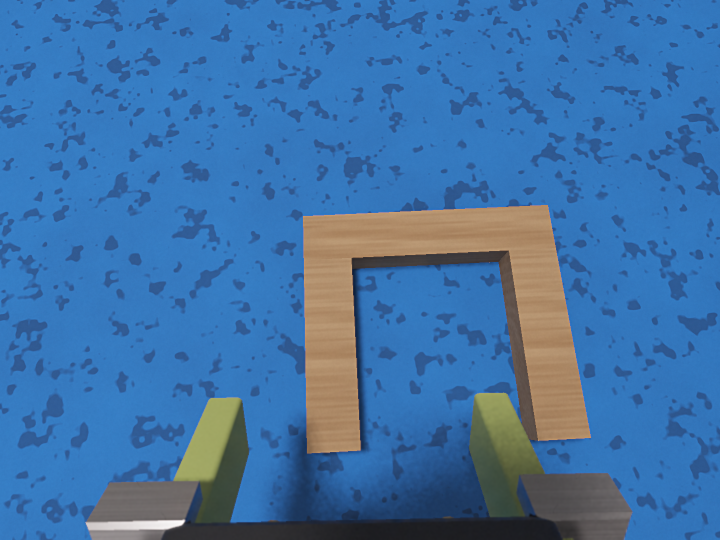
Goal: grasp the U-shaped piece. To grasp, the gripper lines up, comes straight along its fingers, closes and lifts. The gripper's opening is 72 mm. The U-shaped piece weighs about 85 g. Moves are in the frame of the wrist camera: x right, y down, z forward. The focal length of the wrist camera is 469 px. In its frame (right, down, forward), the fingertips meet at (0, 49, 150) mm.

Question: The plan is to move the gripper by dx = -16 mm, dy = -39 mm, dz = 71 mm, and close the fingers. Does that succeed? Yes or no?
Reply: No

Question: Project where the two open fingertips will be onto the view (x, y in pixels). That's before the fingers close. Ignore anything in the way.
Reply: (248, 293) and (401, 290)

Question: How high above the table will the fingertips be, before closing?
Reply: 29 mm
